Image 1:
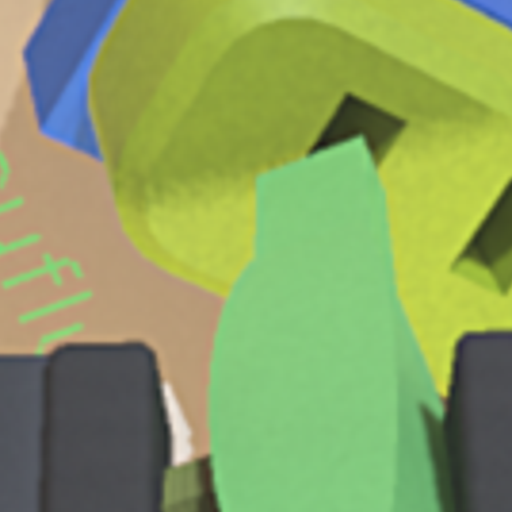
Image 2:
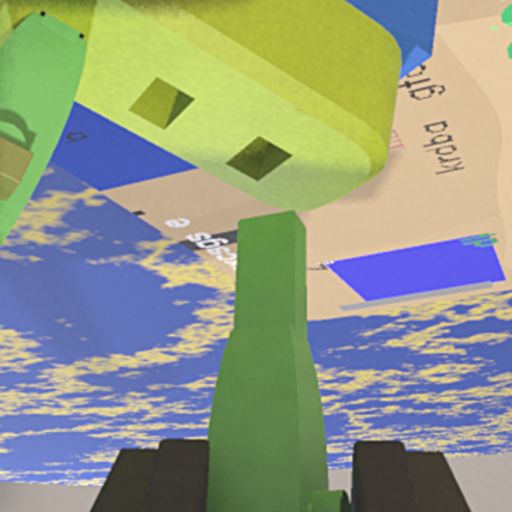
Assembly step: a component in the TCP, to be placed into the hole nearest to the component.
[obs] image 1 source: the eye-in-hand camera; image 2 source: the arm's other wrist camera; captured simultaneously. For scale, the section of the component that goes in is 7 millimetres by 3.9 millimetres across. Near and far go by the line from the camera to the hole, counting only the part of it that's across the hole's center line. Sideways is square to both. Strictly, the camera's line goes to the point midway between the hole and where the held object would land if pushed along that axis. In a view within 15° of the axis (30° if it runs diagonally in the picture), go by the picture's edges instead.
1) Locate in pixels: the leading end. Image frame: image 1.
[320, 182]
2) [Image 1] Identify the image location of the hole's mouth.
[345, 157]
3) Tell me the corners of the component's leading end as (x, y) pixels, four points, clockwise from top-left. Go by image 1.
[255, 174], [362, 134], [384, 189], [279, 228]
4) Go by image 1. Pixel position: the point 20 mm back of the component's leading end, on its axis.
[329, 339]
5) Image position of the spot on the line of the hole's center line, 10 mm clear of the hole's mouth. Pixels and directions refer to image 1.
[382, 227]
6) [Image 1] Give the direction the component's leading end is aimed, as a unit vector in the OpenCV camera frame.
[-0.01, -0.43, 0.90]
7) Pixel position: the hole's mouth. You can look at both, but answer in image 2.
[258, 159]
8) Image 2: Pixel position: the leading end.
[272, 222]
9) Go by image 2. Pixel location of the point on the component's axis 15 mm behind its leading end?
[270, 346]
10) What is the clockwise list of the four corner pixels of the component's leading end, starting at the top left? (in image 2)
[238, 219], [295, 209], [306, 224], [250, 234]
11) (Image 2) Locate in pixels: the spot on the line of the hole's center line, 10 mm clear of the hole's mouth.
[239, 229]
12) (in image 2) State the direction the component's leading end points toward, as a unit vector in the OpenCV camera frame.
[0.01, -0.84, 0.54]
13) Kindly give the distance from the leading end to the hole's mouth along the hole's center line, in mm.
7.0
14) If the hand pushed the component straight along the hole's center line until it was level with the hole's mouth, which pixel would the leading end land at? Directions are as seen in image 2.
[284, 173]
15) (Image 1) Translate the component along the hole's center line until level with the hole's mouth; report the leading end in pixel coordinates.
[297, 133]
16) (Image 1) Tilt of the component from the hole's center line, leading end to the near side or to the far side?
far side
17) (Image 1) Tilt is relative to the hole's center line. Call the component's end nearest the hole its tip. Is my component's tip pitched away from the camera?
Yes.
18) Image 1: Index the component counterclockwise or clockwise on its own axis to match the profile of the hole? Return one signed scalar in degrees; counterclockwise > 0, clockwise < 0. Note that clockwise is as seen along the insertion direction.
36.3
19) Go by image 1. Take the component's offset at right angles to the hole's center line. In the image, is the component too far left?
Yes
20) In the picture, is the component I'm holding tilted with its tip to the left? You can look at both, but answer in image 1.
No
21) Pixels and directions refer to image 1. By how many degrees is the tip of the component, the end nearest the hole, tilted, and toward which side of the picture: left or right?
9.1° to the right
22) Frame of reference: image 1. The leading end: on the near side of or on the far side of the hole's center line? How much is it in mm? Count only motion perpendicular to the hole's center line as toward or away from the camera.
3.1 mm to the near side
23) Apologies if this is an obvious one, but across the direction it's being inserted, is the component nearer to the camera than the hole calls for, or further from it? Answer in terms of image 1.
nearer
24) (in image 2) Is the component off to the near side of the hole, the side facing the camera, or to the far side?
far
